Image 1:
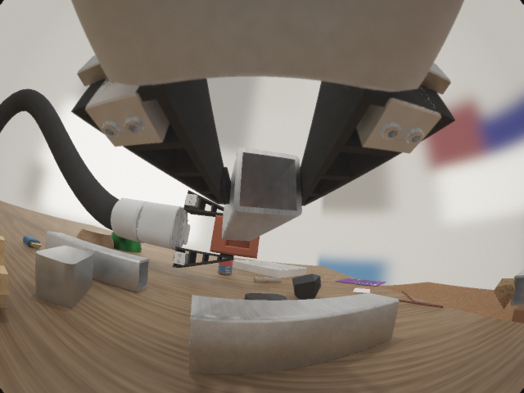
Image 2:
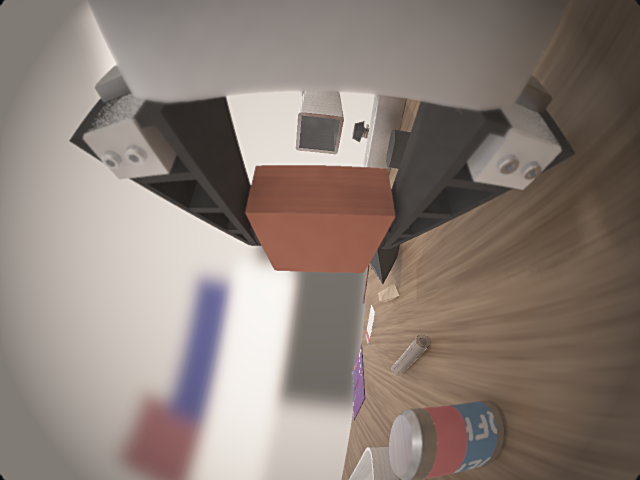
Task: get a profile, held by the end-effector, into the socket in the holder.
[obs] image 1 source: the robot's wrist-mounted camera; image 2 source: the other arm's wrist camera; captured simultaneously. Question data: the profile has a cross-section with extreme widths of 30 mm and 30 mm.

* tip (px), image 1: [237, 225]
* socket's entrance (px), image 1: [238, 235]
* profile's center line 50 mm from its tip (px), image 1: [244, 215]
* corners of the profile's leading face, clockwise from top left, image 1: [223, 209], [252, 212], [251, 241], [221, 239]
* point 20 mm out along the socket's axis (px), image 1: [237, 232]
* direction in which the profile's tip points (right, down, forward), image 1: [-0.23, 0.30, 0.93]
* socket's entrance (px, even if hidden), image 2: [317, 210]
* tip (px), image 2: [318, 134]
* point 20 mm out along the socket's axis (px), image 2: [318, 179]
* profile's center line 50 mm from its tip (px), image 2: [320, 108]
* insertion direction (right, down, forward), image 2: [-0.02, 0.91, -0.42]
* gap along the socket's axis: 65.1 mm
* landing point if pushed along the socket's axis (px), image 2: [315, 216]
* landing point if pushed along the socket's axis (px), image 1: [243, 235]

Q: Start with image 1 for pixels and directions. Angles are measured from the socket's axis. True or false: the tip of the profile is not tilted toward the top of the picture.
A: False

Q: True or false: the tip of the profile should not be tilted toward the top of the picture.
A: True

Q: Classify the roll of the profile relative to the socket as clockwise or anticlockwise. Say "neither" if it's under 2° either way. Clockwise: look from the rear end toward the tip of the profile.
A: anticlockwise

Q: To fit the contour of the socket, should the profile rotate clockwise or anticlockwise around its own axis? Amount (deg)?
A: clockwise, 6°

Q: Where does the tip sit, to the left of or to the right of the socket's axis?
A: right

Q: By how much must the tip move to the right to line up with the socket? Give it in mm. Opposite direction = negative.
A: -5.5

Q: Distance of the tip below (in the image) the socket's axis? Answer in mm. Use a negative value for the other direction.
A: -0.1

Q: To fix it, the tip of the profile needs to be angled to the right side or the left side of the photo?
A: It needs to be angled to the right side.

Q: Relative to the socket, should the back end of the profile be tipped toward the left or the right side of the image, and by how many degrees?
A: Toward the left side, 13 degrees

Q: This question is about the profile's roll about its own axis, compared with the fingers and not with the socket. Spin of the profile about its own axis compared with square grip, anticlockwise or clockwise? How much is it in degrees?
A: 0°
